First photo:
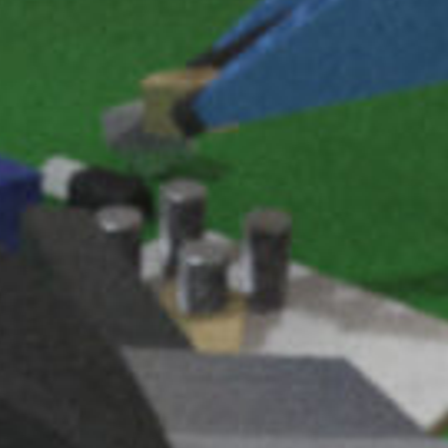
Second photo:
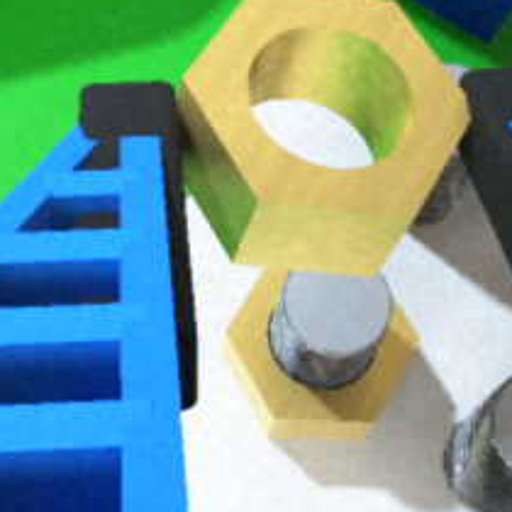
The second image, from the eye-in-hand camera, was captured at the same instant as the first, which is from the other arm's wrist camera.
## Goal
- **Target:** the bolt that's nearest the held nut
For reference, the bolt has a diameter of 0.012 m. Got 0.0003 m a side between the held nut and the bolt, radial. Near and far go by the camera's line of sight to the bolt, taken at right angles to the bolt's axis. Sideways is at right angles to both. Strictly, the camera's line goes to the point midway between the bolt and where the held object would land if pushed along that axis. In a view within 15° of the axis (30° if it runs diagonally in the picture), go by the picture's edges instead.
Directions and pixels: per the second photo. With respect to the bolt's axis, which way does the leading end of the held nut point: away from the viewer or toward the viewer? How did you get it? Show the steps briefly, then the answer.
If it were straight, the held nut would be seen about 25° from end-on
It's seen about 34° from end-on
Its tail end leans 34 - 25 = 9° away from the viewer, so its leading end points toward the viewer
Answer: Toward
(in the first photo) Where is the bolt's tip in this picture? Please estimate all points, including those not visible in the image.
(204, 249)
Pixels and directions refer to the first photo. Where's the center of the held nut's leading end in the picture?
(196, 125)
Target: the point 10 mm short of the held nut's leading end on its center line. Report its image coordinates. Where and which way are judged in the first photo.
(191, 77)
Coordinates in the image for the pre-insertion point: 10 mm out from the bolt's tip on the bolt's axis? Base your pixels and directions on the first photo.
(205, 208)
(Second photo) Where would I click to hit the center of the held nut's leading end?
(299, 164)
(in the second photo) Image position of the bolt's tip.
(337, 300)
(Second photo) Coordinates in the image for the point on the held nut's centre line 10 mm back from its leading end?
(330, 95)
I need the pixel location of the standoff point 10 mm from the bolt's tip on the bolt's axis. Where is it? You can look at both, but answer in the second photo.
(351, 269)
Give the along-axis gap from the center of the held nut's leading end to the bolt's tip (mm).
31.6 mm
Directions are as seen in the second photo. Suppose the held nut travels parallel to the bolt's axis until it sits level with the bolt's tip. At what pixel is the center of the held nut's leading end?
(267, 287)
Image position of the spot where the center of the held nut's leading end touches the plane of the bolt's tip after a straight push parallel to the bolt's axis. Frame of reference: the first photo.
(193, 263)
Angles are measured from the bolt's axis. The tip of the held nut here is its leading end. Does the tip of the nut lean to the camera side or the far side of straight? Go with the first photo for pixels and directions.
It leans to the camera side, by 9°.
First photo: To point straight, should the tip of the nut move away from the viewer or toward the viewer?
away
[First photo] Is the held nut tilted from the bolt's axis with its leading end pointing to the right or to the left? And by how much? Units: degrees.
Right, 6 deg
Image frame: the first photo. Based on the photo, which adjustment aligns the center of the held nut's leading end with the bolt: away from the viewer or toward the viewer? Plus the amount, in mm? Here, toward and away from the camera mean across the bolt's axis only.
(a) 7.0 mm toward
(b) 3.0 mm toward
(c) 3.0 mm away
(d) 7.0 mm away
d
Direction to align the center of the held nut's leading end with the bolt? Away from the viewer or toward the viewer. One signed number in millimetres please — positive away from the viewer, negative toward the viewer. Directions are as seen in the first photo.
7.0
